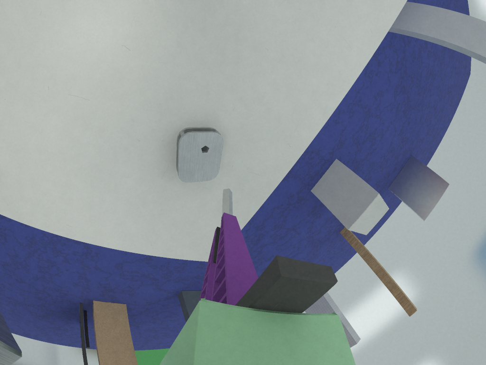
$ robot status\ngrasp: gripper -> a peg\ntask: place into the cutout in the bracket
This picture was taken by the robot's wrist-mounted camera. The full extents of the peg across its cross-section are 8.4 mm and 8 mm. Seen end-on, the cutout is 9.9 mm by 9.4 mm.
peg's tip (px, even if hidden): (227, 191)
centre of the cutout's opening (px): (205, 149)
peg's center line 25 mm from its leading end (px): (227, 211)
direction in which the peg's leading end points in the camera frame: [-0.06, -0.56, 0.83]
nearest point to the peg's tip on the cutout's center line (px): (228, 191)
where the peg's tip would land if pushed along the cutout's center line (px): (203, 149)
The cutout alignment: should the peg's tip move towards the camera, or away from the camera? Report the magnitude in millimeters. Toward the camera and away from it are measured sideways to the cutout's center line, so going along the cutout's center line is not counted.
away, 0.8 mm
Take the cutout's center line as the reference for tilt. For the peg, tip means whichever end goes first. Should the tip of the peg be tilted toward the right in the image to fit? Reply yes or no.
no
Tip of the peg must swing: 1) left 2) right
1
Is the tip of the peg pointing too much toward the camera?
No
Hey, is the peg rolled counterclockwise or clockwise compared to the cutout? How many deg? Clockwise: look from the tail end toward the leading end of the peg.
Can't tell exactly from this view: somewhere between 26.0° clockwise and 13.0° counterclockwise. A closer look or another angle would help.
